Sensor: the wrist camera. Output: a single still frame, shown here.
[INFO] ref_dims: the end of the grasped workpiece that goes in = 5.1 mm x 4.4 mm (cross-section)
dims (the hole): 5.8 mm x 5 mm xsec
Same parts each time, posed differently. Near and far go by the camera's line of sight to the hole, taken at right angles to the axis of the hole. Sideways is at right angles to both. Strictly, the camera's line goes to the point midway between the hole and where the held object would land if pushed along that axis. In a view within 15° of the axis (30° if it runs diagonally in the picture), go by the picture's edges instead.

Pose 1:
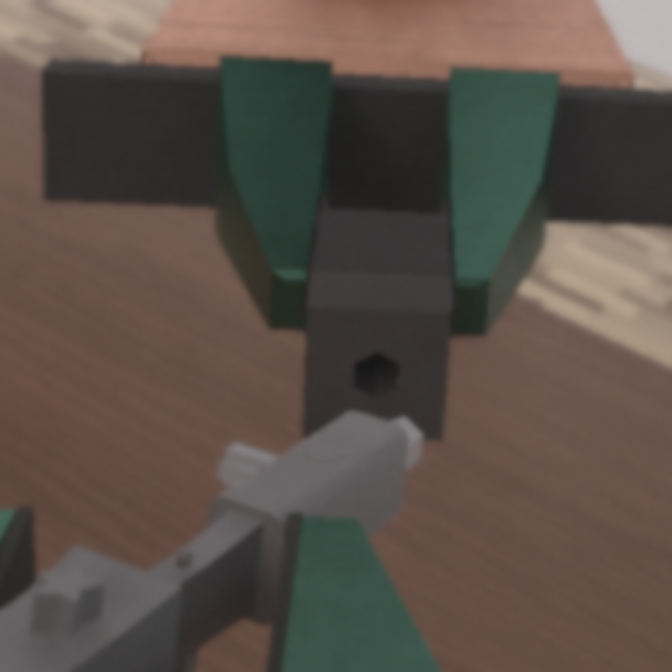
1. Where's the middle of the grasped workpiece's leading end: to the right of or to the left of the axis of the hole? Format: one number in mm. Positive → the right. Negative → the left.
3
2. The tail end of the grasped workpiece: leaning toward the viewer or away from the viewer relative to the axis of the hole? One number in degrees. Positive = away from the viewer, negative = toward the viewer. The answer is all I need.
-13
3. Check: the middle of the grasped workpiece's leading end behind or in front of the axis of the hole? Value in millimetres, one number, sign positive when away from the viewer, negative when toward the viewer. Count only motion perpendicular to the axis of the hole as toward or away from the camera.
-1
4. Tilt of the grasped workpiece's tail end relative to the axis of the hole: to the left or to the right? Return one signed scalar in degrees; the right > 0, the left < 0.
-28
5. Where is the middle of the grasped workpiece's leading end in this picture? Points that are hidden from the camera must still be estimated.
[402, 440]

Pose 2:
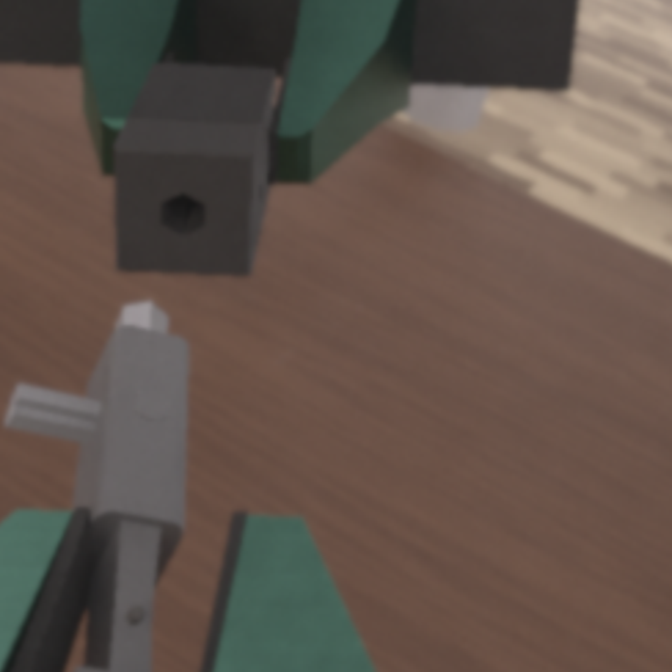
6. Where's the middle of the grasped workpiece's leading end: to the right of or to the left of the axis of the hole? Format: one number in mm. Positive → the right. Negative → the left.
-1
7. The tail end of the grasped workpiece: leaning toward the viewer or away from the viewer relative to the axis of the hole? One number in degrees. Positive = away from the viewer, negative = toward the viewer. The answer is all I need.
3
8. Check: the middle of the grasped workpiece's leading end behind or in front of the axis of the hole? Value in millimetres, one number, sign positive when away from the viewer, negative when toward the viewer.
-1
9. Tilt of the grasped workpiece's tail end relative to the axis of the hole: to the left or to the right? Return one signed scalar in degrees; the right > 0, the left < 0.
10
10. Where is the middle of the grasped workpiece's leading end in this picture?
[141, 320]

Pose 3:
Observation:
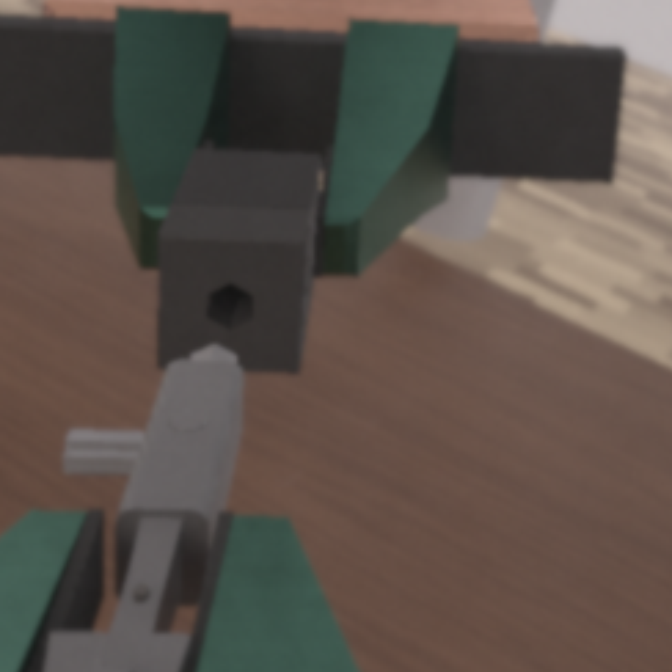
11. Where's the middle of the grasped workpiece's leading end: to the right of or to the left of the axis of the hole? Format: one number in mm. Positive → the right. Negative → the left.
0
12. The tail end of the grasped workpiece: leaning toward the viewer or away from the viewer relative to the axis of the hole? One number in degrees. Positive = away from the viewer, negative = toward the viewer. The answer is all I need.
0
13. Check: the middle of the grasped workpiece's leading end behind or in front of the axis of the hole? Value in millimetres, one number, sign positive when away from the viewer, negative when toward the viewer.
0
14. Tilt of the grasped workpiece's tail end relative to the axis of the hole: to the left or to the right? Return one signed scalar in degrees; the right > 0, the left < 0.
0
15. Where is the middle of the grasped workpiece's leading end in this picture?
[214, 365]

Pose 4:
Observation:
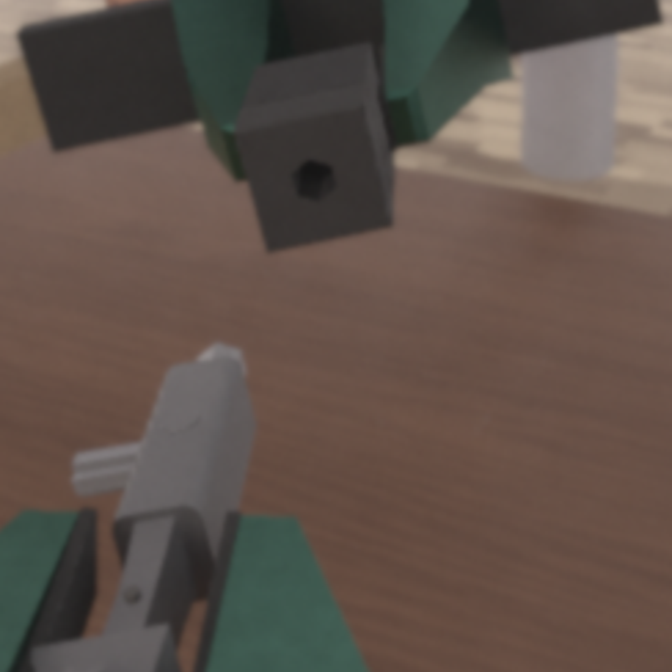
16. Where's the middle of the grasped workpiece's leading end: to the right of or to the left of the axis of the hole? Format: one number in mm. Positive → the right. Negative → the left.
-5
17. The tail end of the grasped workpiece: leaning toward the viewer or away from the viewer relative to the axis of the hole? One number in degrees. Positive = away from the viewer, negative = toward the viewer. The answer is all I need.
0
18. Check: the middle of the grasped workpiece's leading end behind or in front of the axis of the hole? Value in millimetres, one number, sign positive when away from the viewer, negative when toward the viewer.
9
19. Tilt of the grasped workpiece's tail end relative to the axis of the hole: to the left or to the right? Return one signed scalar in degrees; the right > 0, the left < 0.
-1
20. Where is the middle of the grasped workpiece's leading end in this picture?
[222, 364]
